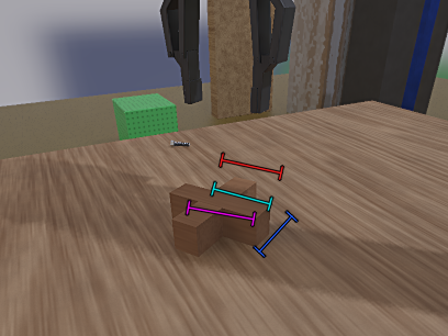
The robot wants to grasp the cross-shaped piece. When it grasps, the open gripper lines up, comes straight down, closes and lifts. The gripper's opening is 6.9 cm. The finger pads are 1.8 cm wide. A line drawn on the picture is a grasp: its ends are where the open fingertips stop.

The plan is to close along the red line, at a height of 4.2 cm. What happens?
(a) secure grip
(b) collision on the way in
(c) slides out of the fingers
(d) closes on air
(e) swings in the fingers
d
